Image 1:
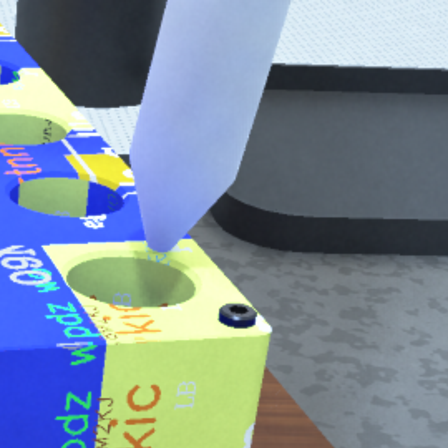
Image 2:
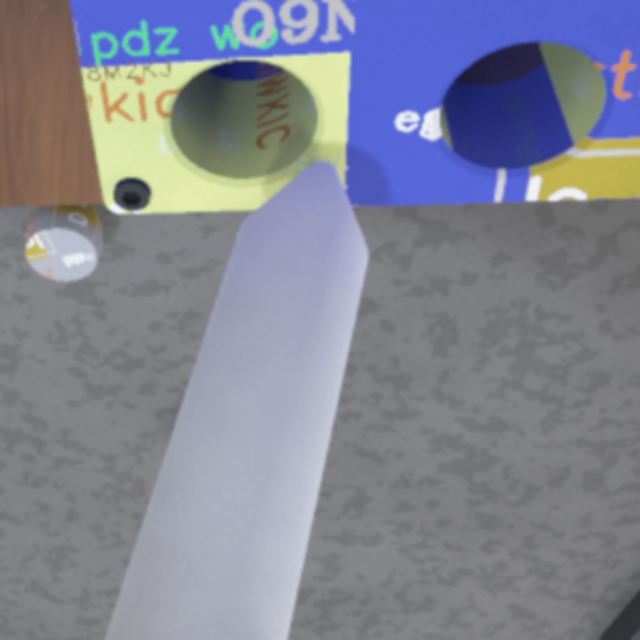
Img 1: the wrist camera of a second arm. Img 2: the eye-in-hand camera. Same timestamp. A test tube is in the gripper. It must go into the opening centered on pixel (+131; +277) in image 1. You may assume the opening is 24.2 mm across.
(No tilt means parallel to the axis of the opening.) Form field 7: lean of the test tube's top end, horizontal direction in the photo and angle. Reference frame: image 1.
Right, 7°
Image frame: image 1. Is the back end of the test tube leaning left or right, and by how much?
Right, 7°
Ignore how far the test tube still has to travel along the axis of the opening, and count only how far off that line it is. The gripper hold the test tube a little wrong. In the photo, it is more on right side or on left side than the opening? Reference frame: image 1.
Right side
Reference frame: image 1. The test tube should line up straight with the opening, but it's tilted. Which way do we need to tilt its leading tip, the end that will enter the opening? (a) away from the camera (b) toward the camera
b
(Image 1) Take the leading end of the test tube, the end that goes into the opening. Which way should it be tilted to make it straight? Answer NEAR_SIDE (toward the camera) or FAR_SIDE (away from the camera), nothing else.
NEAR_SIDE
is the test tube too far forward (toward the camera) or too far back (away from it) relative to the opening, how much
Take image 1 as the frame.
too far back, 15.6 mm
